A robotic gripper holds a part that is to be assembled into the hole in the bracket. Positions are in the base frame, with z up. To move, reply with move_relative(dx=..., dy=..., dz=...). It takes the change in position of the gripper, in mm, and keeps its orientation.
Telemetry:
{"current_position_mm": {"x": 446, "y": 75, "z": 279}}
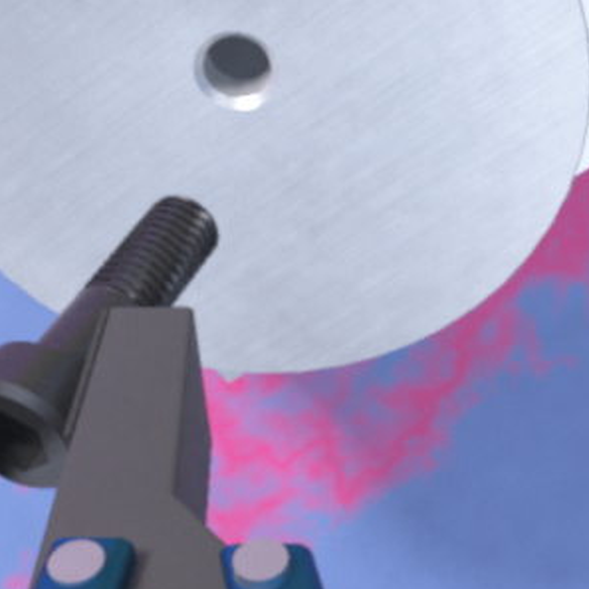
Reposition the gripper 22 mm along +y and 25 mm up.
move_relative(dx=0, dy=22, dz=25)
